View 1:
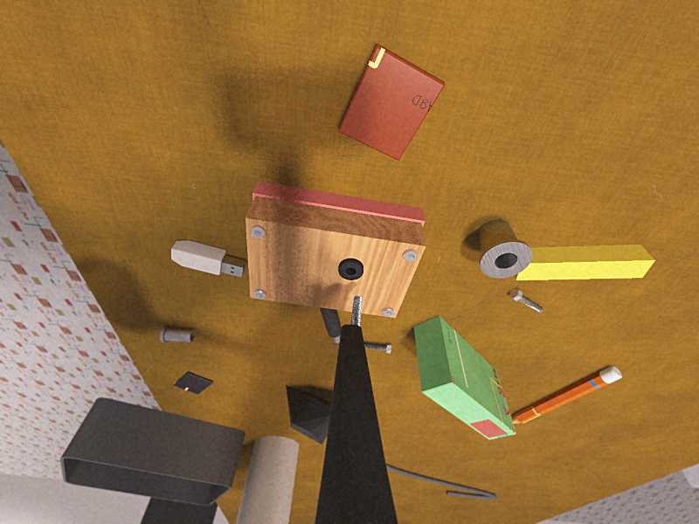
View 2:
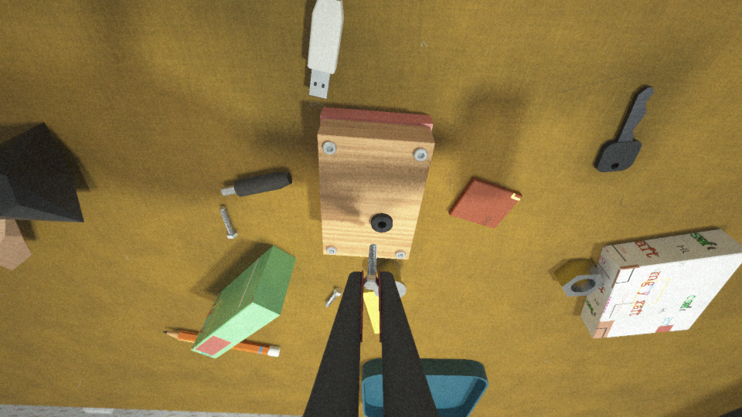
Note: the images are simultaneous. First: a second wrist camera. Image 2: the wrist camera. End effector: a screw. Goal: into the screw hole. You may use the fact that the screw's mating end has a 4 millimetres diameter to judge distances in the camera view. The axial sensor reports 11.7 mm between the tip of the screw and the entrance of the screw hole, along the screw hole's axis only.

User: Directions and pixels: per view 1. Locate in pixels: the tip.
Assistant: (358, 297)

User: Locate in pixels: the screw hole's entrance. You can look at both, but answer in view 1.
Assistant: (350, 271)

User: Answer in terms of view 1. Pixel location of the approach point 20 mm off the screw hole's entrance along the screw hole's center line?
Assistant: (348, 305)

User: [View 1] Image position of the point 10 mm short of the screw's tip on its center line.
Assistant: (356, 316)

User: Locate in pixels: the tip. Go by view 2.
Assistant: (373, 246)

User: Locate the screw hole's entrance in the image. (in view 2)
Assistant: (381, 224)

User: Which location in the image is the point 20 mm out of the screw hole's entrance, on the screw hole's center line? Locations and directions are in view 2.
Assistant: (382, 253)

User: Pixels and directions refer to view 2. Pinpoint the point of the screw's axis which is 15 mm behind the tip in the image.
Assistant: (371, 268)

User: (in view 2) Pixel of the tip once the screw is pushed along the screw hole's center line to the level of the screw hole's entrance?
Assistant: (373, 230)

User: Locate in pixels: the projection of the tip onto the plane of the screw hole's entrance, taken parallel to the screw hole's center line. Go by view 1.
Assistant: (358, 279)

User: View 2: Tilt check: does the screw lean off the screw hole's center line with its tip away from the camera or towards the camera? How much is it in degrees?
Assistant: 4° away

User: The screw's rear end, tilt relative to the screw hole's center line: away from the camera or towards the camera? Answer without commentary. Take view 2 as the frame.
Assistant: towards

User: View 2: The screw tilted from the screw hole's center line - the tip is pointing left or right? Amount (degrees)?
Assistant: 2° right

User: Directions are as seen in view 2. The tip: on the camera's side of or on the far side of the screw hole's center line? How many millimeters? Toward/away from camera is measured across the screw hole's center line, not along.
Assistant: 4.1 mm to the far side

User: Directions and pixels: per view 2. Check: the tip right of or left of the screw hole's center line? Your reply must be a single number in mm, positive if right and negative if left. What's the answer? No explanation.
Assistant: -4.5

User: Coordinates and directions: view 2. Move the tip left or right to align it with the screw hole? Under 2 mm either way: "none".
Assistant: right

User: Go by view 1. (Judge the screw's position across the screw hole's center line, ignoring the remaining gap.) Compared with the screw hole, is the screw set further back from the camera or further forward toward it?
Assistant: Further back

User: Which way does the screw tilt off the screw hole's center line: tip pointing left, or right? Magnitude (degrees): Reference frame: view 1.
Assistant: 4° right

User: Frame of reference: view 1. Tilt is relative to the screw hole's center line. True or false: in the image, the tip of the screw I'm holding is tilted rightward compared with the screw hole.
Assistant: True

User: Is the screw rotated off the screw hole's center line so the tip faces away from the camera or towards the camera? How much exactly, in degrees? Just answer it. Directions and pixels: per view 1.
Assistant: 1° towards
